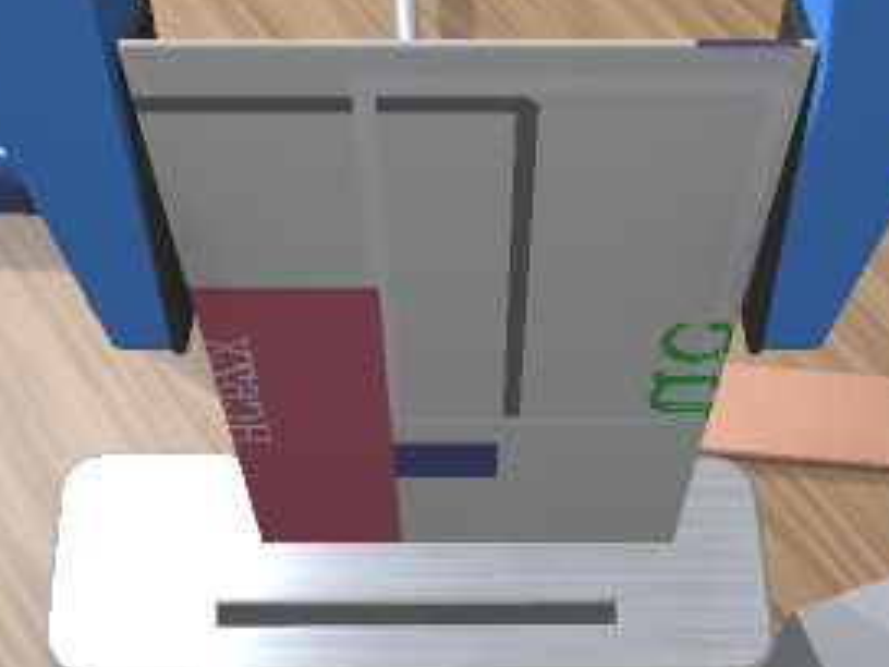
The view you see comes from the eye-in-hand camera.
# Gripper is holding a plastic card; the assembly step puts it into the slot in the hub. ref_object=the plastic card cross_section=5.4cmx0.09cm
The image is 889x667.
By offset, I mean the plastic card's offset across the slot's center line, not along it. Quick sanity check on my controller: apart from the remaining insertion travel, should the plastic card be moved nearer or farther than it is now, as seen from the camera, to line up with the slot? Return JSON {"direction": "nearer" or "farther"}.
{"direction": "nearer"}

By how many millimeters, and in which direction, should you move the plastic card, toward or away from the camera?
4.7 mm toward the camera

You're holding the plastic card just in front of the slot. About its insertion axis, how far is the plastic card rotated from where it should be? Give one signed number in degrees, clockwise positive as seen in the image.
+2°

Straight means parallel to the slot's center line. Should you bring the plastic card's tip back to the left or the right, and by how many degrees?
The left, 4°

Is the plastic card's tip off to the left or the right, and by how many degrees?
The right, 4°

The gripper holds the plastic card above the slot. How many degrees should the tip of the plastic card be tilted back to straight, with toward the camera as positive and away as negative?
-2°

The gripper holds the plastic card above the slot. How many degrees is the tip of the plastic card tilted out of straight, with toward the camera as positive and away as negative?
+2°

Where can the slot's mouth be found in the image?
(420, 613)

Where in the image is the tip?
(467, 540)

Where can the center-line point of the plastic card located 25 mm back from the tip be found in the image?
(467, 443)

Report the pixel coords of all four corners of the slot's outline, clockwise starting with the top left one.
(219, 603), (617, 602), (618, 622), (218, 624)

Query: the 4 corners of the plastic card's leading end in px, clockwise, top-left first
(273, 537), (661, 537), (661, 543), (272, 543)

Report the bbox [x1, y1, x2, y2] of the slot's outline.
[218, 602, 618, 624]

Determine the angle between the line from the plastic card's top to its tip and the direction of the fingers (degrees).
16

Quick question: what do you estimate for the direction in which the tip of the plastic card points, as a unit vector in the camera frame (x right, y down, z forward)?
[0.00, 0.45, 0.89]

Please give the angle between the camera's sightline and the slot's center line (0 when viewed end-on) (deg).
22

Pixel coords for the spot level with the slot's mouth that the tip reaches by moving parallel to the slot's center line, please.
(459, 587)
